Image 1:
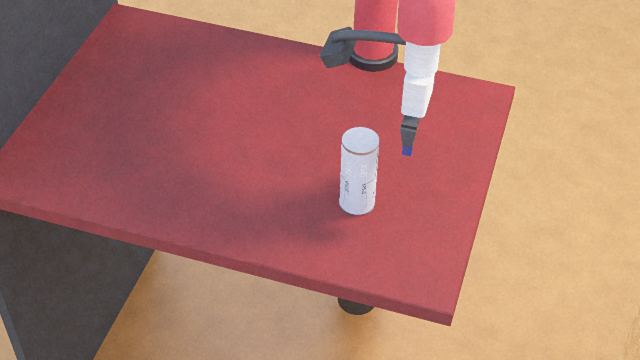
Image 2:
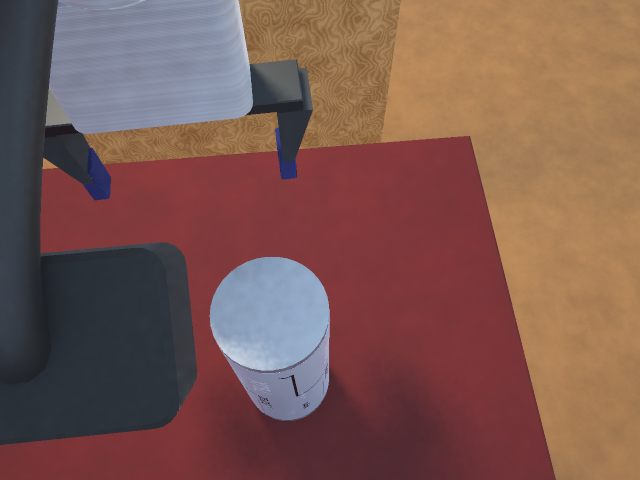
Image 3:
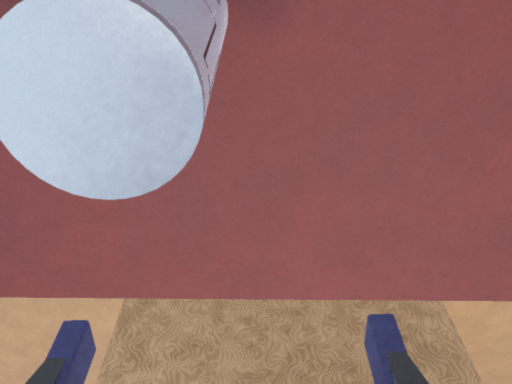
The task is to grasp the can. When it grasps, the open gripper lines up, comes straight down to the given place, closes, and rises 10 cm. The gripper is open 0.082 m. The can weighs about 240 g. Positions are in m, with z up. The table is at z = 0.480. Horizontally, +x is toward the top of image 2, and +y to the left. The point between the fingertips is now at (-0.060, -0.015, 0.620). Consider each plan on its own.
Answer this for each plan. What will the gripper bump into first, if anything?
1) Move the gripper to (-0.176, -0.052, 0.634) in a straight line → Nothing
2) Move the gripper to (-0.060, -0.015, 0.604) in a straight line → Nothing
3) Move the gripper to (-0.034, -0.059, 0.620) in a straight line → Nothing
